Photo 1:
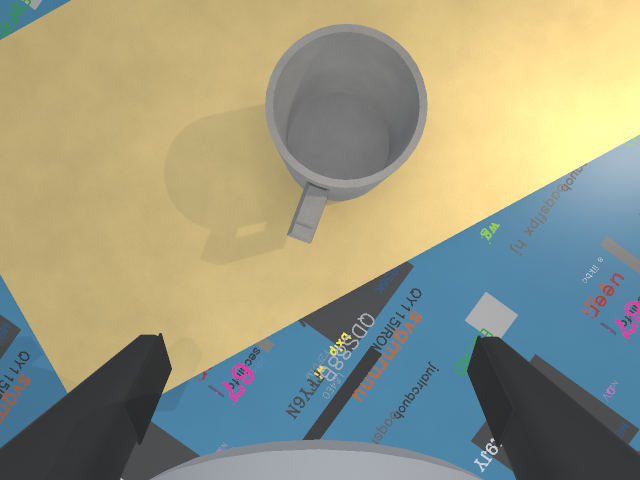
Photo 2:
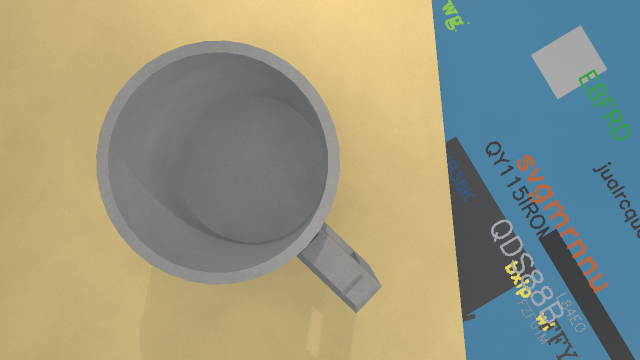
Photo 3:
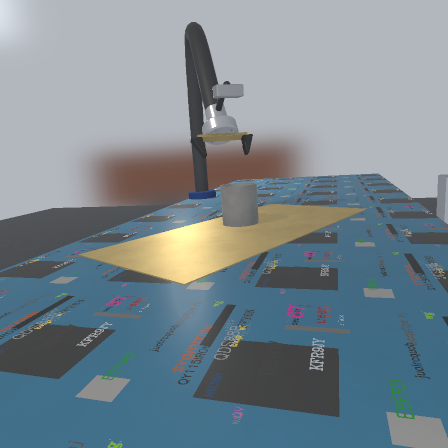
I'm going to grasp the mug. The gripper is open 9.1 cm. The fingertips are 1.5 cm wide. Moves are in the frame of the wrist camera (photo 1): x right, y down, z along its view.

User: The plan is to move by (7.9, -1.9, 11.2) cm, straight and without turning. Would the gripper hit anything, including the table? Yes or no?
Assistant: No
